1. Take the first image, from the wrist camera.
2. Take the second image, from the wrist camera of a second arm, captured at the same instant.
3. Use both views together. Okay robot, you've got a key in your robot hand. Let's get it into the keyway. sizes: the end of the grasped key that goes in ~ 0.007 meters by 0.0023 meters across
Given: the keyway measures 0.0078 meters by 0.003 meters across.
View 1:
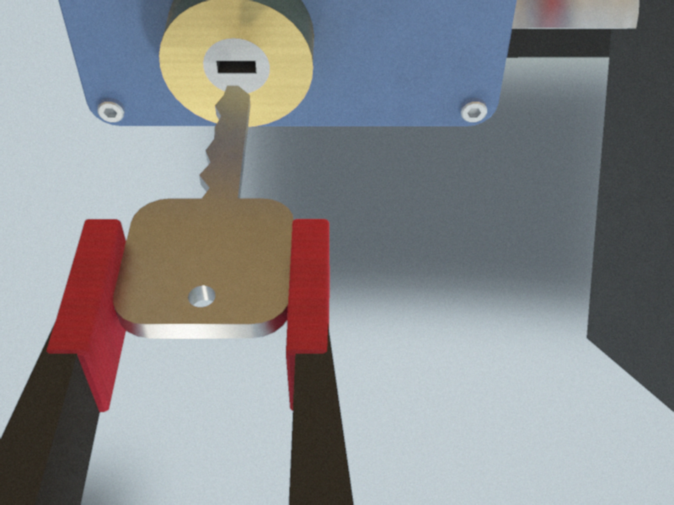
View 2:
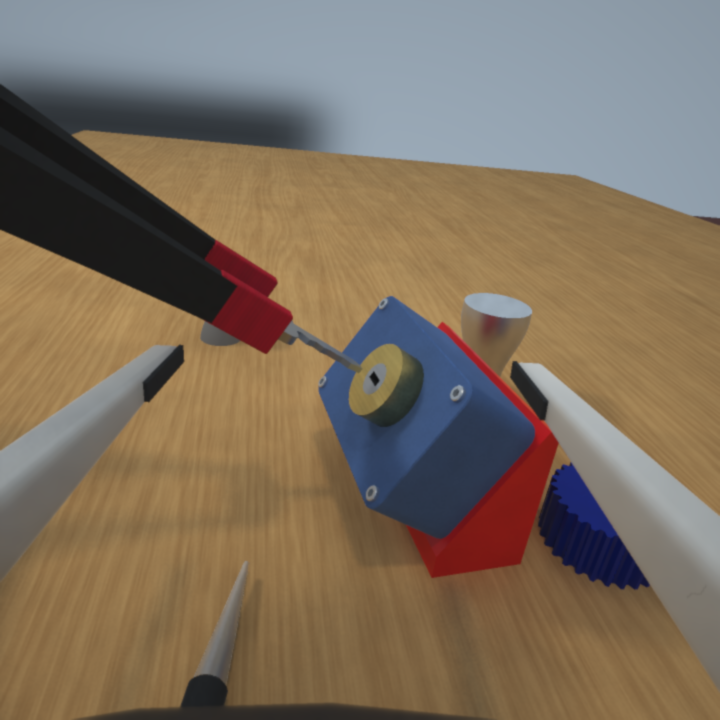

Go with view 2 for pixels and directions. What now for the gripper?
It's lined up and straight, so slide it straight in.
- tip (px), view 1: (233, 90)
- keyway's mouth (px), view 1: (236, 66)
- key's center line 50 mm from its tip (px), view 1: (204, 291)
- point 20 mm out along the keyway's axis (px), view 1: (227, 131)
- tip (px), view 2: (360, 369)
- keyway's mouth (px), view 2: (374, 378)
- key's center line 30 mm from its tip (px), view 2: (295, 331)
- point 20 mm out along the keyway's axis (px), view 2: (333, 354)
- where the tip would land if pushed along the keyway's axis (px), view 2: (374, 378)
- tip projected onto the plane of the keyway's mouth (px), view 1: (236, 67)
